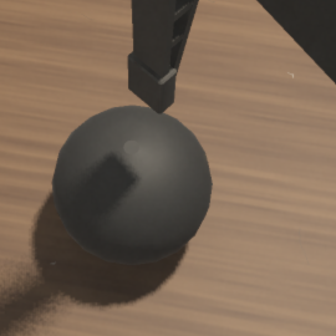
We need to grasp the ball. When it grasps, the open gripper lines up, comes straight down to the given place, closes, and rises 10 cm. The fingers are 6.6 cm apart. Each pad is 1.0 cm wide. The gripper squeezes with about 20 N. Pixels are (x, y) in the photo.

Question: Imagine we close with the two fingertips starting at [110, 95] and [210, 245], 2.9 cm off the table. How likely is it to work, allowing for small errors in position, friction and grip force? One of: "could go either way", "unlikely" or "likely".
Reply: likely
